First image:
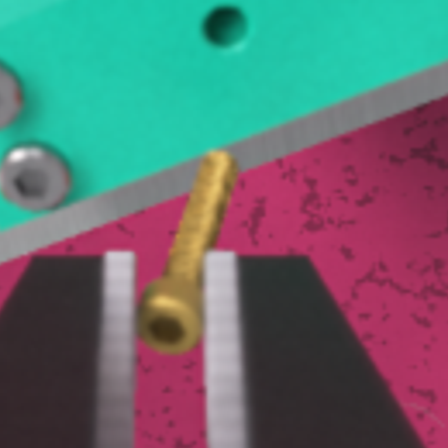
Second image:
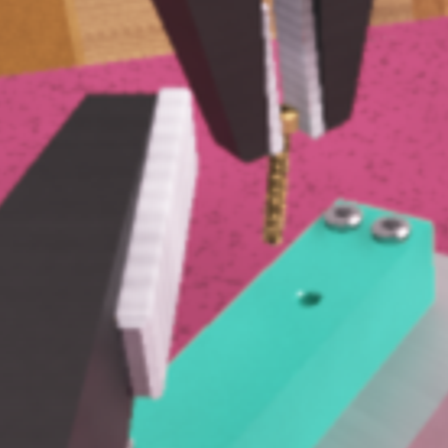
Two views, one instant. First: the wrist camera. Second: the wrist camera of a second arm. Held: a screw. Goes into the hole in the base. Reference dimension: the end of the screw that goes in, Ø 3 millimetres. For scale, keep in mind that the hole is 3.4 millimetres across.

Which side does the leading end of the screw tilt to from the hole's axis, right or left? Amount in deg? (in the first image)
Right, 12 deg
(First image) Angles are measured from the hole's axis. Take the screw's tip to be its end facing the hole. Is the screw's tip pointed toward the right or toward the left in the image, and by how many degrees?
Toward the right, 12°
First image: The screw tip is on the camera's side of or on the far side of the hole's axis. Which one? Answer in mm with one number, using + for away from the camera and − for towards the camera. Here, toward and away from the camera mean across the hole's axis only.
8.8
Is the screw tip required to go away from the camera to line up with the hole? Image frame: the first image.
No
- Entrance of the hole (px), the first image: (226, 28)
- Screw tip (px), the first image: (220, 166)
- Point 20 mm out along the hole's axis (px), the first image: (236, 174)
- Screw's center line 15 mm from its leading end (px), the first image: (181, 285)
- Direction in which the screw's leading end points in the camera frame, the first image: [0.20, -0.64, 0.74]
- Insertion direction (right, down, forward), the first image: [0.00, -0.65, 0.76]
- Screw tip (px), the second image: (272, 240)
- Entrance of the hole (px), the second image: (308, 298)
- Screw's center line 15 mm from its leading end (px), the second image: (279, 142)
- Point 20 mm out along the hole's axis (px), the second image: (295, 174)
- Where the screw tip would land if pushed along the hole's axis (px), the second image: (275, 270)
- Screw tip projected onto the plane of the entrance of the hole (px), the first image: (218, 132)
